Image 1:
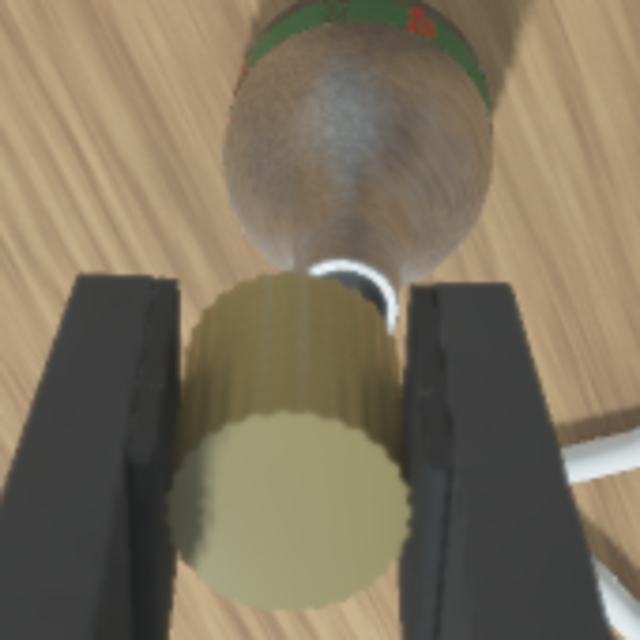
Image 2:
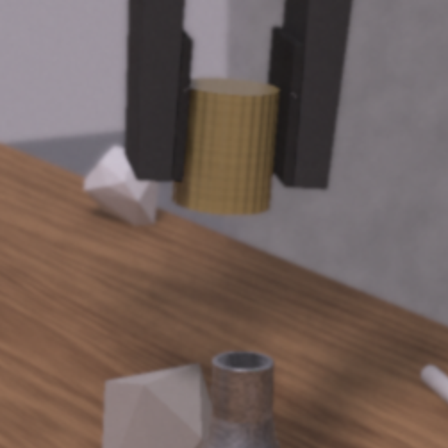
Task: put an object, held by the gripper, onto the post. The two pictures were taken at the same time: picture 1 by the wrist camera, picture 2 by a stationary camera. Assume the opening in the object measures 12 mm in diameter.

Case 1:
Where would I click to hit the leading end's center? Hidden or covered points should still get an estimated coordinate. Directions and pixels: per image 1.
[292, 366]
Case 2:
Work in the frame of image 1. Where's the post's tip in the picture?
[342, 310]
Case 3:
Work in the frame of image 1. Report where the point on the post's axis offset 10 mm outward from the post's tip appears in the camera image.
[337, 362]
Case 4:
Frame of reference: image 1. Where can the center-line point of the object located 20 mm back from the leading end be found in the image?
[288, 506]
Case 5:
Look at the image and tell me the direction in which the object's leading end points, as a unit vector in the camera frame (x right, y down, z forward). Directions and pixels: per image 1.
[0.04, -0.49, 0.87]
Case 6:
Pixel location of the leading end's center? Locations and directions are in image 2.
[220, 203]
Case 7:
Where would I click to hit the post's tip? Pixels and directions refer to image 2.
[243, 360]
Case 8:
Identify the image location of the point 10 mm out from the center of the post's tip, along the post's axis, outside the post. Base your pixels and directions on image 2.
[244, 304]
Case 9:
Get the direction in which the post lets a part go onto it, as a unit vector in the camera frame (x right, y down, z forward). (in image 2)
[-0.01, 0.99, 0.13]
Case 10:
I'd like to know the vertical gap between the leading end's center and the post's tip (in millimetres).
26.0 mm
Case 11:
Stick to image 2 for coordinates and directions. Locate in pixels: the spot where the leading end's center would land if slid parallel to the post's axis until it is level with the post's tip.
[218, 345]
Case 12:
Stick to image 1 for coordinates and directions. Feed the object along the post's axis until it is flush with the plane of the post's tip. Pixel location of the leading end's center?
[312, 226]
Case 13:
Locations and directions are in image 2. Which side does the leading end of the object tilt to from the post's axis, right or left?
Left
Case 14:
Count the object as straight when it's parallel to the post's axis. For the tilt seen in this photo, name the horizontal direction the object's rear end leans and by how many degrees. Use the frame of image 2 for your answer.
Right, 3°
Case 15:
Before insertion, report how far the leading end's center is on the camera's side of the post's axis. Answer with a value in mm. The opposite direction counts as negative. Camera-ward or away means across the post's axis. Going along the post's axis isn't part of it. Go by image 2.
-8.1
